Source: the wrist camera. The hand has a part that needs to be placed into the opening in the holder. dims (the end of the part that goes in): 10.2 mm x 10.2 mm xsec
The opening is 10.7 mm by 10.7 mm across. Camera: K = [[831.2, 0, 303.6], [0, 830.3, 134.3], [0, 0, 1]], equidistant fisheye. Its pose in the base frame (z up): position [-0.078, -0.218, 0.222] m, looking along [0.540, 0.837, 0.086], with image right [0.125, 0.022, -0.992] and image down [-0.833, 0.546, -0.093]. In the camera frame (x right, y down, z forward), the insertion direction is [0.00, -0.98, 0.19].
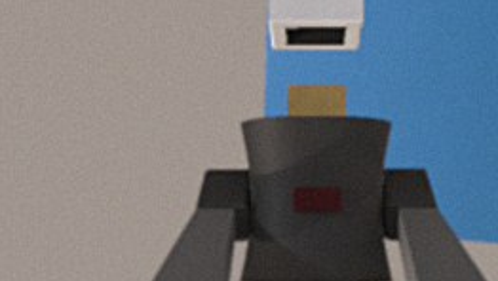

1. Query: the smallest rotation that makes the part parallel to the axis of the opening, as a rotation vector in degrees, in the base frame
[-1, 0, 4]

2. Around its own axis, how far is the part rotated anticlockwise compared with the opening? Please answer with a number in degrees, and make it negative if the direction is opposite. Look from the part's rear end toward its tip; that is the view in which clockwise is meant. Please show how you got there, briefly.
Across its tip, its midline runs from (289, 89) to (342, 89)
Matched to the opening, that would run from (289, 89) to (342, 89)
So it's rolled about 0°
=> 0

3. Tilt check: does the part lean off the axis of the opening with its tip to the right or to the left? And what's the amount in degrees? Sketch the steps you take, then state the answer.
Tip at (316, 89)
30 mm back along its center line: (316, 258)
If it were straight, that would be at (317, 257)
The difference has a component of 0.8 px to the left
At about 5.73 px/mm, that's 0.8 / 5.73 = 0.1 mm
Its rear end leans asin(0.1 / 30) = 0° that way
=> 0°

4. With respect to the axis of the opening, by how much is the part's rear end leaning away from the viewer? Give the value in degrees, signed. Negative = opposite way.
4

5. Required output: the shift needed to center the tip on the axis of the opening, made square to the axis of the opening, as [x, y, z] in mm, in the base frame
[-0.8, -1.9, -0.1]

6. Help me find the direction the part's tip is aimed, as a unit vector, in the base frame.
[0.89, -0.44, 0.10]
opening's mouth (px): (315, 36)
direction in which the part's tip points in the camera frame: [0.00, -0.99, 0.13]
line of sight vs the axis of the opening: 72°
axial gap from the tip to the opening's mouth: 9.4 mm
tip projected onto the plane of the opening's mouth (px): (315, 40)
